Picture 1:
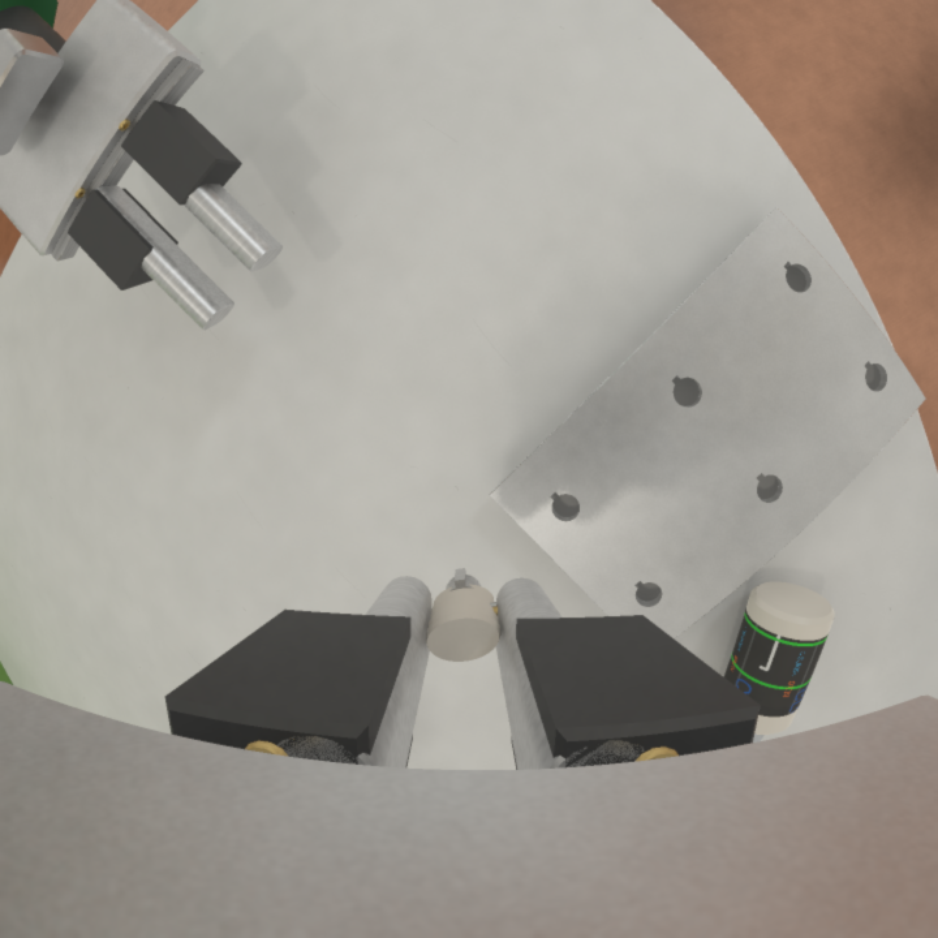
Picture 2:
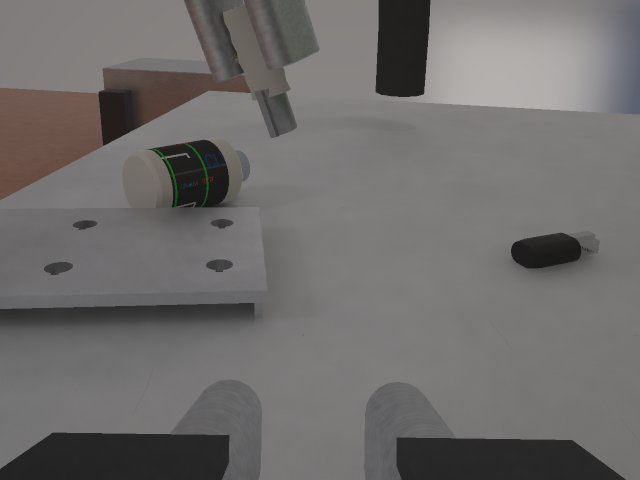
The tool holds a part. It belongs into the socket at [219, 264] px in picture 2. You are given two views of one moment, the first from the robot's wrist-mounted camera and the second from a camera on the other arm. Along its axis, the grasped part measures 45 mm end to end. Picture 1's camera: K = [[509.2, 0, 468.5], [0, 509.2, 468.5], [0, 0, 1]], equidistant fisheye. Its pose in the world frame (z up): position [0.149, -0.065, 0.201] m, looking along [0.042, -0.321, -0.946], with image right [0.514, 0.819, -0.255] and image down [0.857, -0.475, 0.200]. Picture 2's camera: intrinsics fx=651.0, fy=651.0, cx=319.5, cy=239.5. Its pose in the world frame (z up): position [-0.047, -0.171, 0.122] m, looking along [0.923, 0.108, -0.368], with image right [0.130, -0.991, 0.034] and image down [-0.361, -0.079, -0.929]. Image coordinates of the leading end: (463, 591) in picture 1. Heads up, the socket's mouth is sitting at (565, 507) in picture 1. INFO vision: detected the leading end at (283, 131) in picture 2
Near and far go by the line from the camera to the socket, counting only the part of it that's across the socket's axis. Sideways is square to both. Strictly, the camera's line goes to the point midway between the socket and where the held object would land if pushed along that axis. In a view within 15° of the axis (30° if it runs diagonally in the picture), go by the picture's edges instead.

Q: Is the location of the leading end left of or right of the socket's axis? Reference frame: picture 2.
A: right
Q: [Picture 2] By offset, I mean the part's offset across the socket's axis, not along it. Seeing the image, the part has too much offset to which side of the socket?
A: The right
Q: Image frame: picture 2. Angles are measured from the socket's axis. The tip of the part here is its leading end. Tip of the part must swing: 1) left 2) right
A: 1
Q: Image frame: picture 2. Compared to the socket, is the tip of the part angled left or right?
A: Right.
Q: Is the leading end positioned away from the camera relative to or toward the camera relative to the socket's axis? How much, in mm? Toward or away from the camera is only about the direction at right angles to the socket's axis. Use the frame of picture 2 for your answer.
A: toward, 9.7 mm
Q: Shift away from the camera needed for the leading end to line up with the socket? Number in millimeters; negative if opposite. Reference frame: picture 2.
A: 9.7
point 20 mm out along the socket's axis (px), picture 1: (561, 523)
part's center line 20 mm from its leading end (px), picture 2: (265, 77)
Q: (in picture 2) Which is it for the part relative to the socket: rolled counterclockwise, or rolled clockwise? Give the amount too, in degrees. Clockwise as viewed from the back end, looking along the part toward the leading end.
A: clockwise, 37 deg
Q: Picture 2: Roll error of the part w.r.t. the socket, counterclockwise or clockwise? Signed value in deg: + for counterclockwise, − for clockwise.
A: -37
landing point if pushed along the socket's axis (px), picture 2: (281, 274)
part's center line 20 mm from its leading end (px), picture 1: (463, 609)
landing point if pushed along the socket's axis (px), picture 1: (502, 530)
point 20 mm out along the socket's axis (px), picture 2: (218, 218)
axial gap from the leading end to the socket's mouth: 57.4 mm
